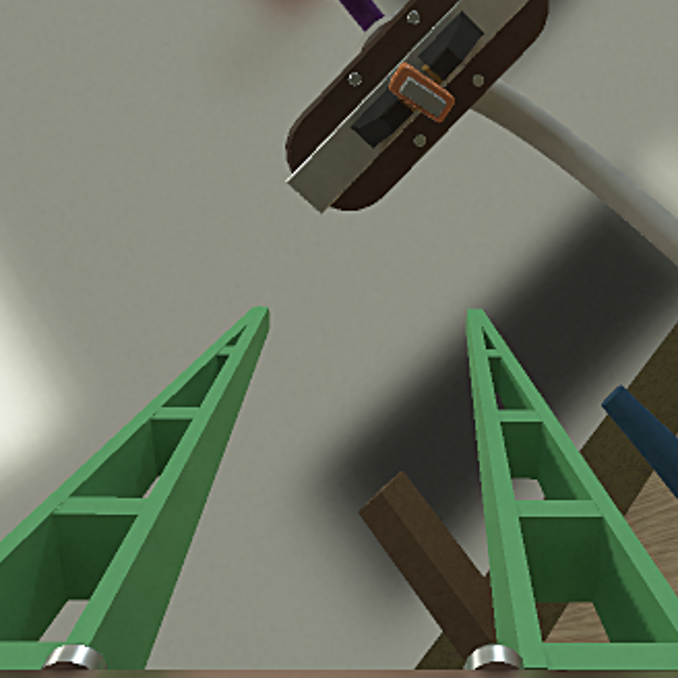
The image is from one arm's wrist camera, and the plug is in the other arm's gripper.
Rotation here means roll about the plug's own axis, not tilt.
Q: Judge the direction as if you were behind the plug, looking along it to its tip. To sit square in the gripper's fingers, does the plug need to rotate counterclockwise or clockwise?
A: counterclockwise
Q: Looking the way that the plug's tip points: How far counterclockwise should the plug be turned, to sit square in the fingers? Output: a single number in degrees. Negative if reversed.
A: 9.7
